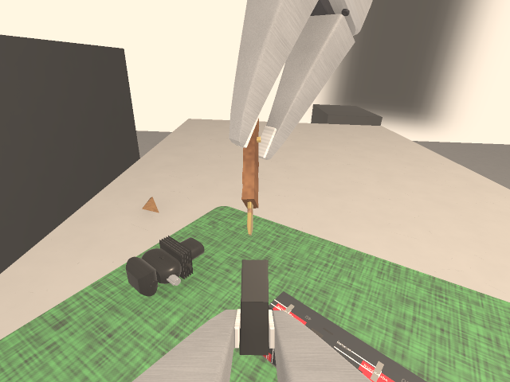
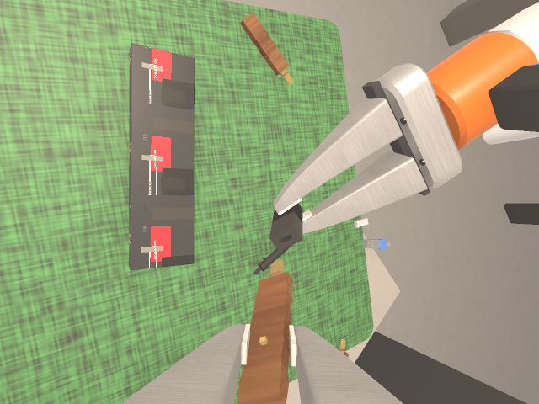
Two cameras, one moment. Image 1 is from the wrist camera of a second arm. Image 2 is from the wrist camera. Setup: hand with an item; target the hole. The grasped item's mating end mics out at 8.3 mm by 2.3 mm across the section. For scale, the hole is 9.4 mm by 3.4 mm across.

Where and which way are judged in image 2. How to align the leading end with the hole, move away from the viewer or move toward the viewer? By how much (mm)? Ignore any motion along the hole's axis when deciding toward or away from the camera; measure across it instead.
6.6 mm toward
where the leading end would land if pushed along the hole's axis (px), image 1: (249, 262)
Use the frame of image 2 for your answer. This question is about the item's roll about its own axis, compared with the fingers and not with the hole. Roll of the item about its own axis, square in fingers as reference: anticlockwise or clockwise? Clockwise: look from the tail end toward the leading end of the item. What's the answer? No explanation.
anticlockwise
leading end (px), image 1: (249, 234)
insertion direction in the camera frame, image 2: [0.10, -0.47, 0.88]
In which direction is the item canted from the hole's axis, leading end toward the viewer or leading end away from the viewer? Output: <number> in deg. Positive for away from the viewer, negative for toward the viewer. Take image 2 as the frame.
0
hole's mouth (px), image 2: (285, 238)
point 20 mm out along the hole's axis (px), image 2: (284, 257)
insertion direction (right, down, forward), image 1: [-0.01, 0.94, -0.33]
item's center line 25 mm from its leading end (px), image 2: (274, 289)
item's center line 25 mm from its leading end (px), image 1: (250, 192)
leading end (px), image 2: (278, 260)
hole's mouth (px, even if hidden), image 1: (255, 261)
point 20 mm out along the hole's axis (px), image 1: (255, 223)
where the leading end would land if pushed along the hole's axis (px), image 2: (279, 246)
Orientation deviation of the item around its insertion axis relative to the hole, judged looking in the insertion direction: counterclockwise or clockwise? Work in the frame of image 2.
clockwise
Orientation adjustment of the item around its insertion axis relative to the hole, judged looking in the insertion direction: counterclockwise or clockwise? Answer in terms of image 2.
counterclockwise
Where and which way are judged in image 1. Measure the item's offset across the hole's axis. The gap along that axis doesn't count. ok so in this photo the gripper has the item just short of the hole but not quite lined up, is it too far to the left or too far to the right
too far to the left
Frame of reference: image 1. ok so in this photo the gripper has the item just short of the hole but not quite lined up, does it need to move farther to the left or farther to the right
farther to the right
